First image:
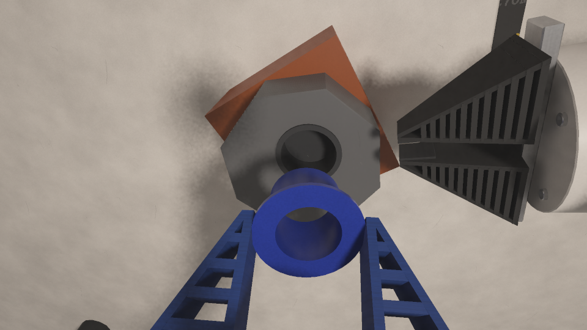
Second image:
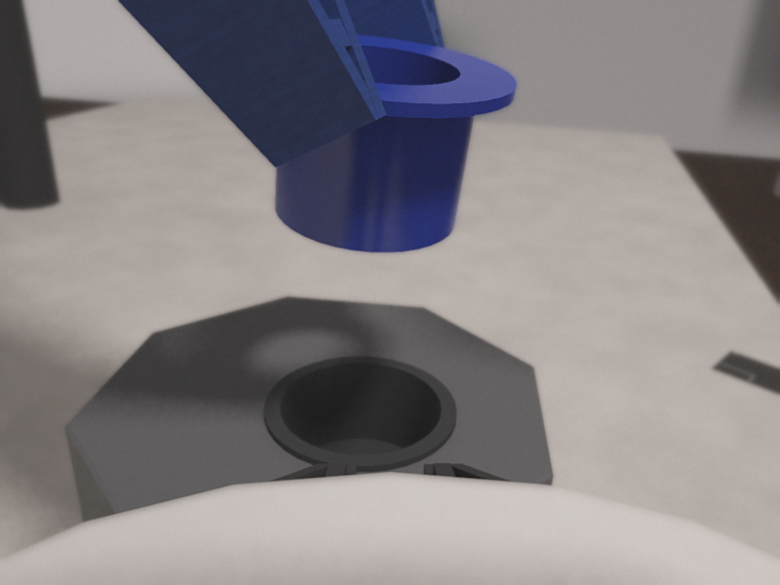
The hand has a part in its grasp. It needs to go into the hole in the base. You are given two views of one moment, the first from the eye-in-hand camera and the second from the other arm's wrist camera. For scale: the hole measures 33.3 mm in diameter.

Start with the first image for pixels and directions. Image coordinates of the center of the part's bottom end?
(305, 199)
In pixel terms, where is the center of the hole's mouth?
(308, 155)
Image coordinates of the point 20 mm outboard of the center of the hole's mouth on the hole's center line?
(307, 174)
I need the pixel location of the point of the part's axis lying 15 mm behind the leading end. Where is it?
(307, 218)
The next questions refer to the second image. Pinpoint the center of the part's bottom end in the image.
(365, 210)
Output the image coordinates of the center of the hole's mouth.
(361, 404)
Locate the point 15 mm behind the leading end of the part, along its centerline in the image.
(374, 129)
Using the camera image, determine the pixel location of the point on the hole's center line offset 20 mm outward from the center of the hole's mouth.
(363, 317)
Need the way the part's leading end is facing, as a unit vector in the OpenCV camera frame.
[-0.11, 0.85, 0.51]
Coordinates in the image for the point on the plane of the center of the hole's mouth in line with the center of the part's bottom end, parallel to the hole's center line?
(361, 403)
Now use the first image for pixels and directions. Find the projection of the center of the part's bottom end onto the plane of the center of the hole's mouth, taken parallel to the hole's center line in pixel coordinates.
(308, 155)
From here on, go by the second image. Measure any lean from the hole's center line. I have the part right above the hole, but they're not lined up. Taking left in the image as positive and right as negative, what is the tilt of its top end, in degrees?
-4°
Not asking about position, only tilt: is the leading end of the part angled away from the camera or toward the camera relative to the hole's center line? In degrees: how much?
away, 7 degrees
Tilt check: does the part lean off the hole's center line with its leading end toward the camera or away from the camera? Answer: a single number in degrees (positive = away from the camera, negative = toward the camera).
7
